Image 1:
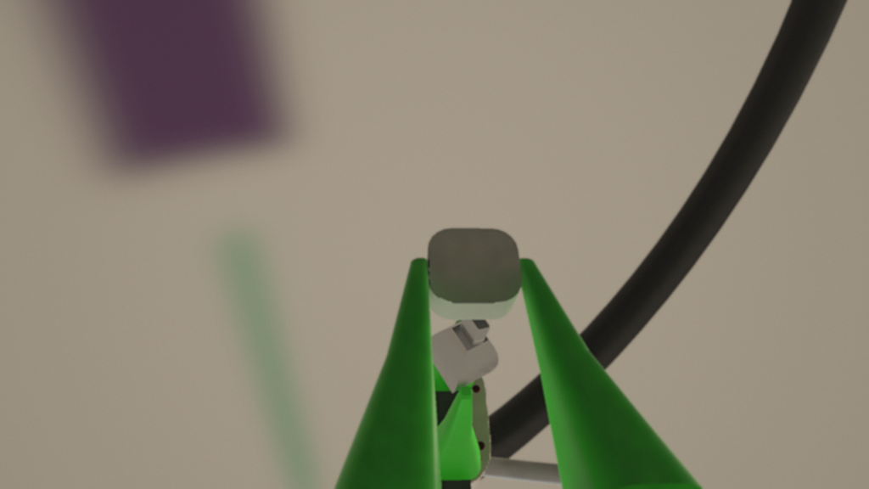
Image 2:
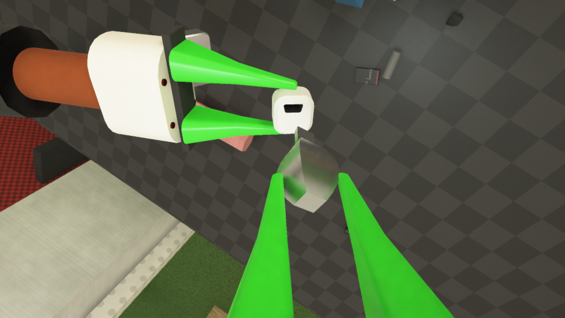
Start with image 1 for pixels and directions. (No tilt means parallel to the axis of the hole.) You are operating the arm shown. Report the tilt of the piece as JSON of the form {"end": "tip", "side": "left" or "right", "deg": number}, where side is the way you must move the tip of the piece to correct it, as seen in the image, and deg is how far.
{"end": "tip", "side": "left", "deg": 3}

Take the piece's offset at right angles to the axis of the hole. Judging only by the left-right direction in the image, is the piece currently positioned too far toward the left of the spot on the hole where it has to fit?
Yes

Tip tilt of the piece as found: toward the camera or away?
As found, the tip is tilted 7° away from the camera.

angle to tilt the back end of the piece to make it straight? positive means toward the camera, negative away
-7°

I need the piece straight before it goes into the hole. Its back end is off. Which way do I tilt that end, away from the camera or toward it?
Away from the camera.

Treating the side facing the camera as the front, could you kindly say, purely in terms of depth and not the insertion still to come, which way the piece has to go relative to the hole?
Toward the front

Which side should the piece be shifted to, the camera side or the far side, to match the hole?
The camera side, 2 mm.
